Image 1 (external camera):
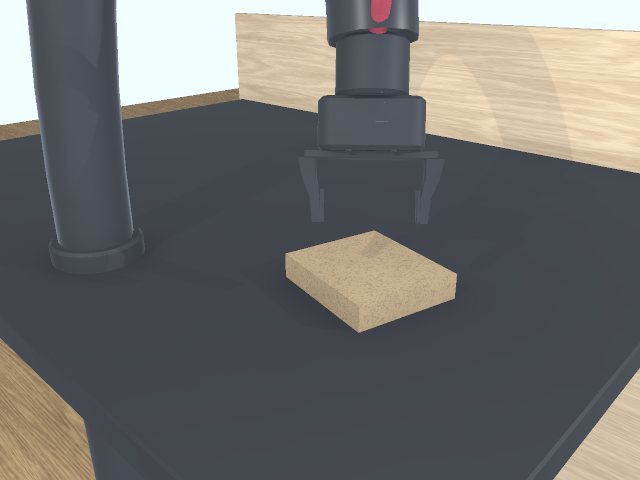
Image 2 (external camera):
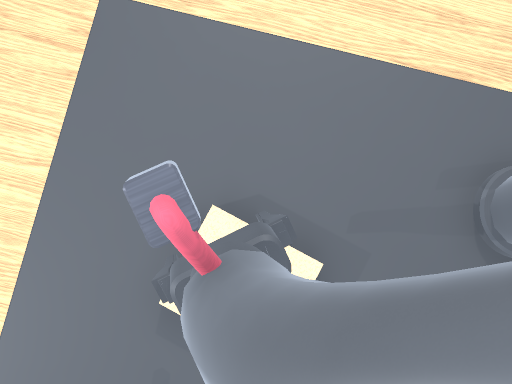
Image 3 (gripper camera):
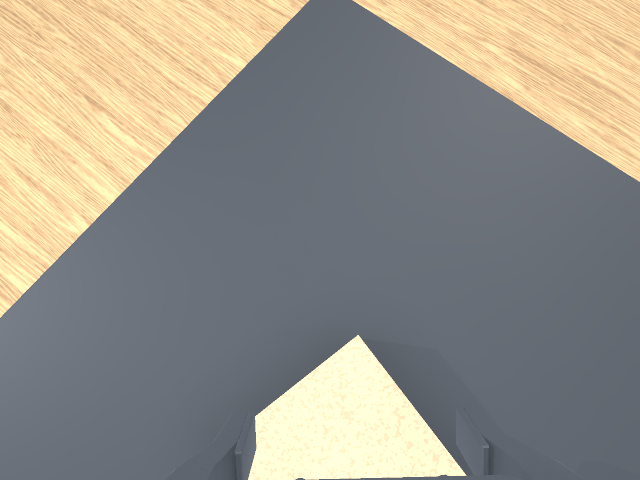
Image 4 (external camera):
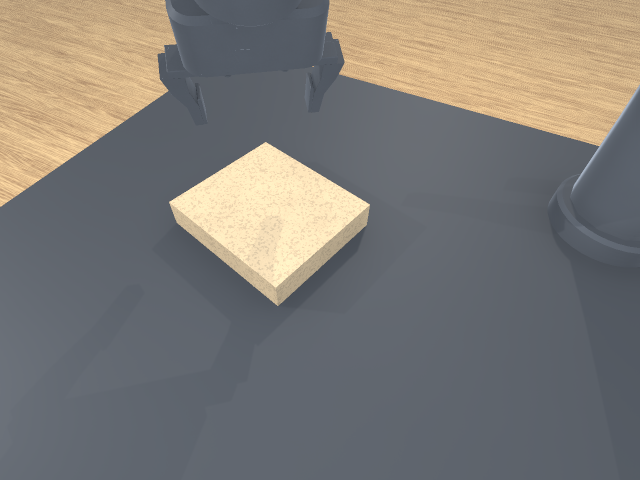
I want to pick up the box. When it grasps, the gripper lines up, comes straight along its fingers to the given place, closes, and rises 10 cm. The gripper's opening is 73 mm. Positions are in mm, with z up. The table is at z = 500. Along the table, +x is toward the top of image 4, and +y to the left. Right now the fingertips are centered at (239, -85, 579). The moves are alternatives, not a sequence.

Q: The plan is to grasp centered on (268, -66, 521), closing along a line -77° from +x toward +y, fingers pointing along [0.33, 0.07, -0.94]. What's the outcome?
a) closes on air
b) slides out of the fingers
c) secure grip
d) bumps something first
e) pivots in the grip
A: b

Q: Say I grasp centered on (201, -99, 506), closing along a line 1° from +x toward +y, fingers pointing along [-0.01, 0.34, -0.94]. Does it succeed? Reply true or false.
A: false
